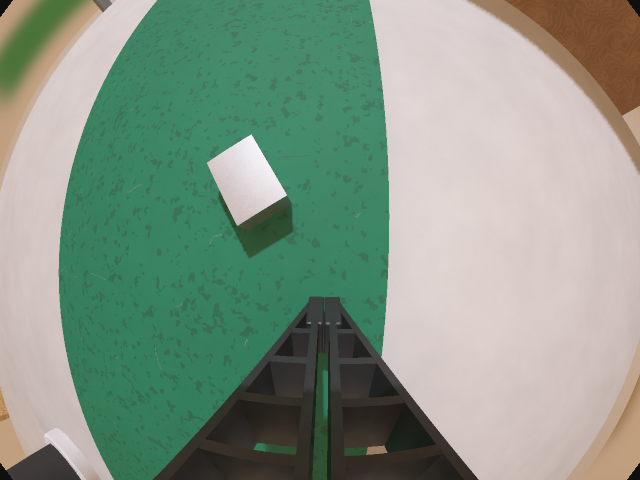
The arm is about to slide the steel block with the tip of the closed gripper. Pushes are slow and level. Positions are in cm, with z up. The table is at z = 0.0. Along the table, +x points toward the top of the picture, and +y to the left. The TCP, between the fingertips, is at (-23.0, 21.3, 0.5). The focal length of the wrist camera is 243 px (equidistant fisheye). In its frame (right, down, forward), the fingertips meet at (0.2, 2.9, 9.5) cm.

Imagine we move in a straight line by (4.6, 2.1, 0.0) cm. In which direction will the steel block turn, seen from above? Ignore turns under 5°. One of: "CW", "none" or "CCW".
CCW
